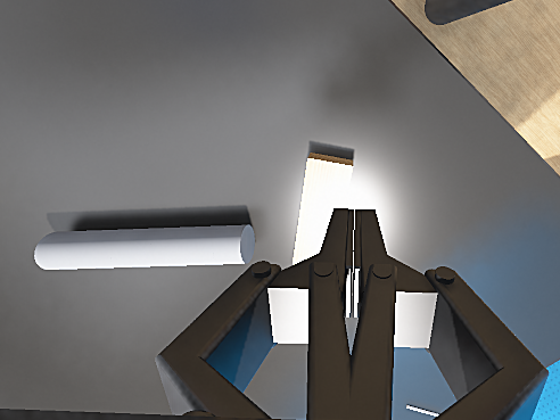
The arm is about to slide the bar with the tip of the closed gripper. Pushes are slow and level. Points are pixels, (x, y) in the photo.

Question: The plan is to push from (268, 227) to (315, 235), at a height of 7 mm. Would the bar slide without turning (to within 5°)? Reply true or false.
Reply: false
